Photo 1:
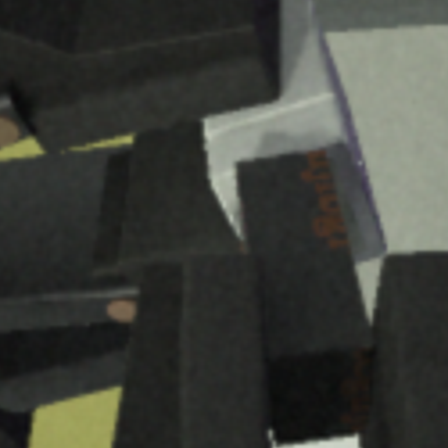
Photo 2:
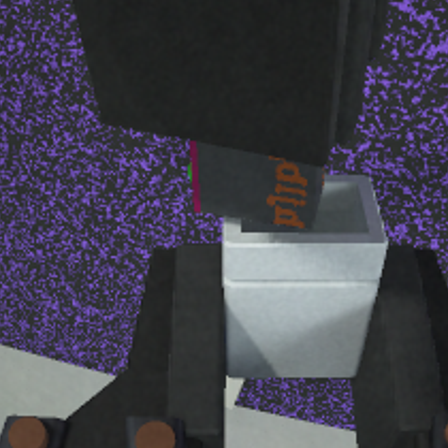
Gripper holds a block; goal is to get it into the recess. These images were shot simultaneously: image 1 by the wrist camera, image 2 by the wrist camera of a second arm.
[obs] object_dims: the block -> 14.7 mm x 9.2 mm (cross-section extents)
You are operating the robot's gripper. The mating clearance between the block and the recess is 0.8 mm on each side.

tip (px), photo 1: (282, 204)
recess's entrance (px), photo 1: (304, 220)
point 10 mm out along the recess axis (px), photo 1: (318, 290)
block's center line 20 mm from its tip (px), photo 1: (313, 357)
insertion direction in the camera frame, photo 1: [-0.09, -0.75, 0.65]
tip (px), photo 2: (260, 199)
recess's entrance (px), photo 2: (302, 206)
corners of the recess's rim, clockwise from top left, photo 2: (240, 181), (357, 182), (369, 233), (240, 232)
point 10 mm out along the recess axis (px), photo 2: (308, 141)
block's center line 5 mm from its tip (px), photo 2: (261, 167)
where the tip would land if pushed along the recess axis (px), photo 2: (260, 211)
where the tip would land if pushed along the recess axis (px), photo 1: (279, 191)
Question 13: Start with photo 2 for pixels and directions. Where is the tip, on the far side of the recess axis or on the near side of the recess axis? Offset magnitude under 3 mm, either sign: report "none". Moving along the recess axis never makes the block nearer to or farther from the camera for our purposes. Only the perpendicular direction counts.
none
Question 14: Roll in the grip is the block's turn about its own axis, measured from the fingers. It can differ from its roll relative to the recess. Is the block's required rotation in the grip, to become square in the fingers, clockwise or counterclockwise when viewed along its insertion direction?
Clockwise
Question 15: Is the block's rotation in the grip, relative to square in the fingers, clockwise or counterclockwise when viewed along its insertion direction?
Counterclockwise
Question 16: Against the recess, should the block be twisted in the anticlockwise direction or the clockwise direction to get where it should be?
anticlockwise
